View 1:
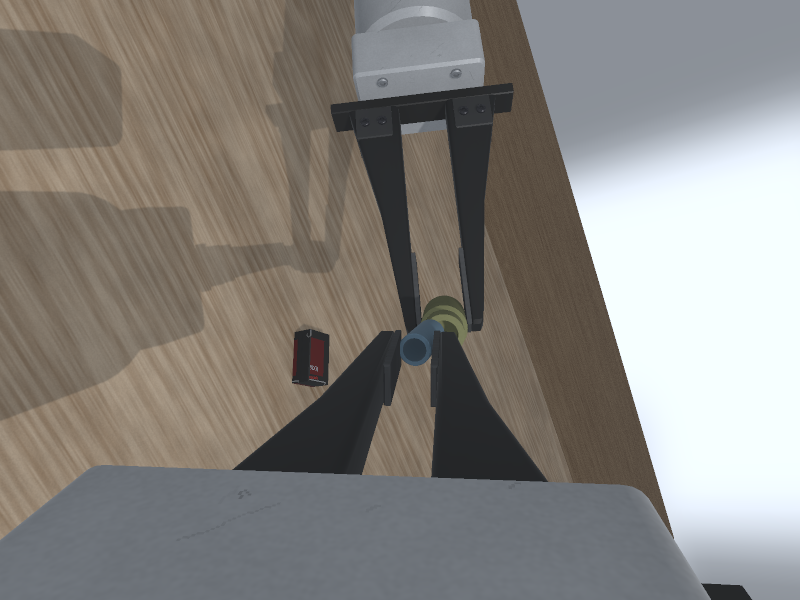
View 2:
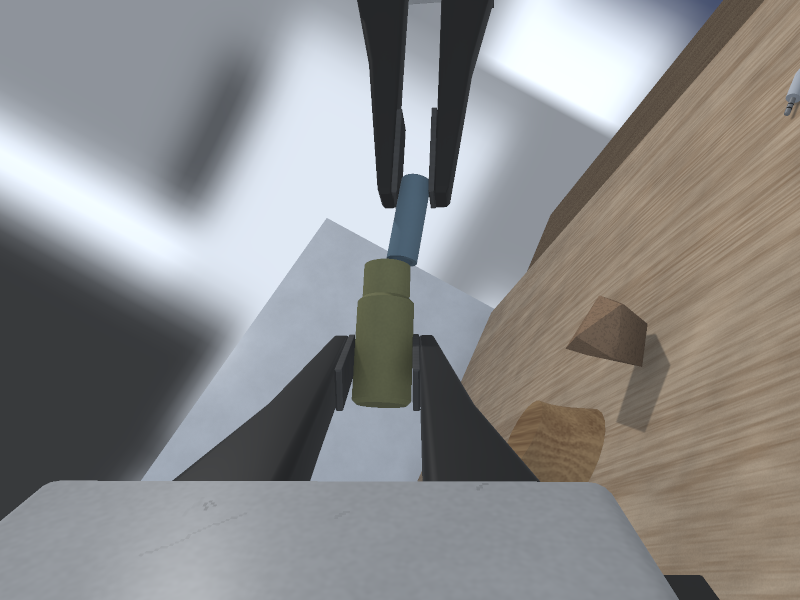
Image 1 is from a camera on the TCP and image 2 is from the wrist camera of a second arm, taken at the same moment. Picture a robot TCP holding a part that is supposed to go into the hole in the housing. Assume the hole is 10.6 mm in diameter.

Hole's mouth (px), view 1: (443, 335)
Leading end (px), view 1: (430, 333)
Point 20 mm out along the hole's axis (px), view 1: (443, 346)
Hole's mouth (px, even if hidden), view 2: (387, 267)
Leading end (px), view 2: (401, 261)
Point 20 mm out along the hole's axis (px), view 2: (390, 211)
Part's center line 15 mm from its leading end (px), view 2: (409, 219)
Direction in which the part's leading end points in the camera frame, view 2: [-0.17, 0.95, -0.26]
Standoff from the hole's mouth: 2 mm
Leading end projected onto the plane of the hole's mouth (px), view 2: (401, 265)
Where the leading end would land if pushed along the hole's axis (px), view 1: (430, 332)
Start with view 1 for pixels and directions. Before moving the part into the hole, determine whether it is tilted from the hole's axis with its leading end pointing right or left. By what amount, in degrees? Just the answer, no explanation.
8 degrees right
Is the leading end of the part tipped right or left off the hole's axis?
Right
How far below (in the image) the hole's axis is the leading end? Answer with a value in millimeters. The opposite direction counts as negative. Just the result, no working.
-1
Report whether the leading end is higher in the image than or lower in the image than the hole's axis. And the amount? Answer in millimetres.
1 mm higher
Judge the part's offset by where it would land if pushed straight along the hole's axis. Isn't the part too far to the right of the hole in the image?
No
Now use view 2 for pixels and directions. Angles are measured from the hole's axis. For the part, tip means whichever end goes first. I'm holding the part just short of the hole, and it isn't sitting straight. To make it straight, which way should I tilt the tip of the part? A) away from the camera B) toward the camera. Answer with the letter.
B
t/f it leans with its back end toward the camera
true
